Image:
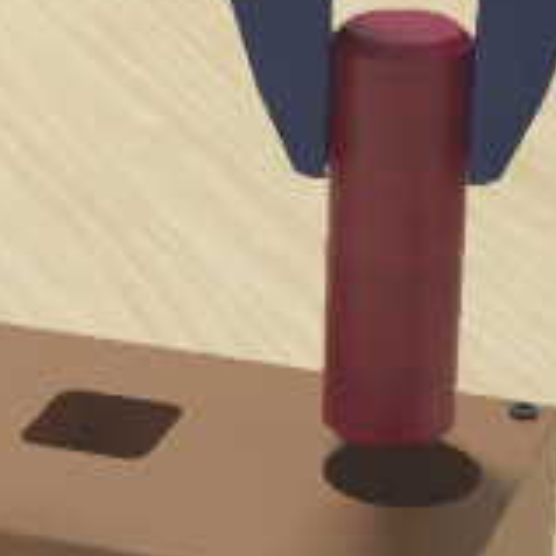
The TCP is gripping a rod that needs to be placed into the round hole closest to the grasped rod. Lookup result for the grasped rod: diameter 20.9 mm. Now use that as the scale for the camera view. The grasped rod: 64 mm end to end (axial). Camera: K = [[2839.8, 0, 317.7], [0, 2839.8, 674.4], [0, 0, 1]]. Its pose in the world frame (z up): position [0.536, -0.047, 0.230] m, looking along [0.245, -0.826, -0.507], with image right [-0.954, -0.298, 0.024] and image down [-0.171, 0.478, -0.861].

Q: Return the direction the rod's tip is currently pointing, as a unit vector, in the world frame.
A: [0.00, 0.00, -1.00]

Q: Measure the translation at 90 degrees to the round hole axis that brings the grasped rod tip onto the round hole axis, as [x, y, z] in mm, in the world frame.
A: [-4.4, 6.8, 0.0]

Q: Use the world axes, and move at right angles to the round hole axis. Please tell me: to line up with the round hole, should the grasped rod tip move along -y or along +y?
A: +y

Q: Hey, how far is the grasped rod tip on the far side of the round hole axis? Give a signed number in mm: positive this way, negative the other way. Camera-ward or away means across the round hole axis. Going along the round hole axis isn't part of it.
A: 7.7

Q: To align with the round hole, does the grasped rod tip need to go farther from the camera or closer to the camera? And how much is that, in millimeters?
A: closer, 7.7 mm

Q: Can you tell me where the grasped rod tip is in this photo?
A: (387, 427)

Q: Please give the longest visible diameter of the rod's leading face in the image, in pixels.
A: 107 px

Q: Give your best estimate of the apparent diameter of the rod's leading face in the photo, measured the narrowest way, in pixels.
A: 46 px

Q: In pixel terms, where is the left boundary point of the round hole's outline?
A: (322, 468)

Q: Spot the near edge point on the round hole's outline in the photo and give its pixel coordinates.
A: (401, 507)

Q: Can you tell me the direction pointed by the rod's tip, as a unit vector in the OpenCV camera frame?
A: [-0.02, 0.86, 0.51]

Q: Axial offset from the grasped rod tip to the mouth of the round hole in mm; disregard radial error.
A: 3.6 mm

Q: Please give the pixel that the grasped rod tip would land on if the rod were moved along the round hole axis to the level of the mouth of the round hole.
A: (387, 448)

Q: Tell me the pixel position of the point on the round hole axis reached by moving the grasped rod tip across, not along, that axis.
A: (403, 450)

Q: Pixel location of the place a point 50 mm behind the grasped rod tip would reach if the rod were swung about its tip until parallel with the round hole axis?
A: (400, 119)
